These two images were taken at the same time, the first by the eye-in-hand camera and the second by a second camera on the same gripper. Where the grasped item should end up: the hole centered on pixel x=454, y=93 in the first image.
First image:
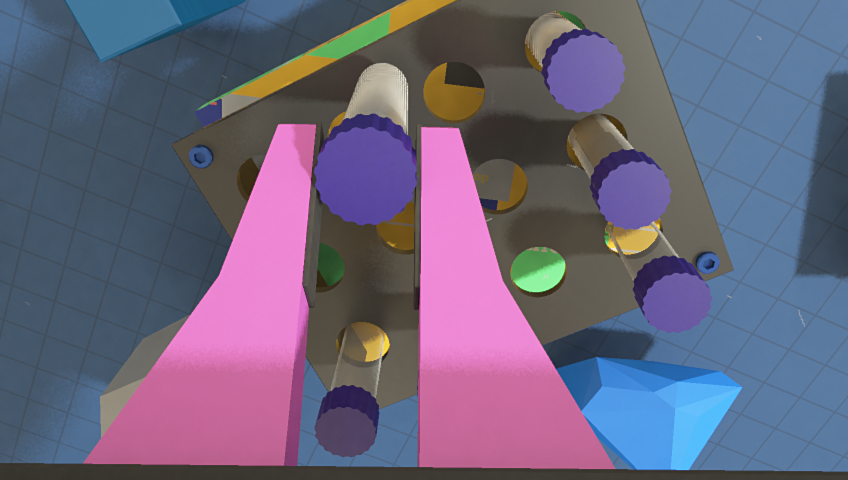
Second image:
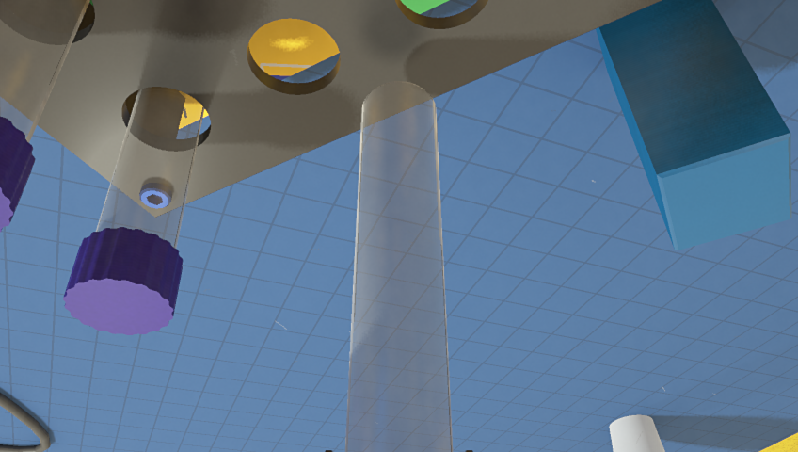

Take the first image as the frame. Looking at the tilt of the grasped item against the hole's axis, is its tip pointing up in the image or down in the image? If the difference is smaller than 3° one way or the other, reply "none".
none
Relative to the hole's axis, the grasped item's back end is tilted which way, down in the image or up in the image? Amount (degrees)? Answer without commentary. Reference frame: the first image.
1° up
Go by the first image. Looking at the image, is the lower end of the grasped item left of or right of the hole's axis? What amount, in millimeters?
15.6 mm left
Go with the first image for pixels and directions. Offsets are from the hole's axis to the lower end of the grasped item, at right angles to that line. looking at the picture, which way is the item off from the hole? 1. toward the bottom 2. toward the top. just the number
2
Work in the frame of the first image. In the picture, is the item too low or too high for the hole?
It's too high in the picture.
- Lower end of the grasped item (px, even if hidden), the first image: [382, 87]
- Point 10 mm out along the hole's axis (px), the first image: [454, 102]
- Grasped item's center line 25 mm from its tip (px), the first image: [378, 112]
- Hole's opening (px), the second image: [294, 58]
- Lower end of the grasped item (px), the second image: [399, 107]
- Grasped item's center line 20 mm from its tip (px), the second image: [399, 211]
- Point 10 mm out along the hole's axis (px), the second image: [290, 101]
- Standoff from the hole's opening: 9.0 mm
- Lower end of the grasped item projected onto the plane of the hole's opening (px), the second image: [396, 68]
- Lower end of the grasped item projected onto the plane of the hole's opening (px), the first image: [385, 80]
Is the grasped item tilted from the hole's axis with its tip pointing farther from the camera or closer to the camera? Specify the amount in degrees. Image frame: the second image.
1° closer
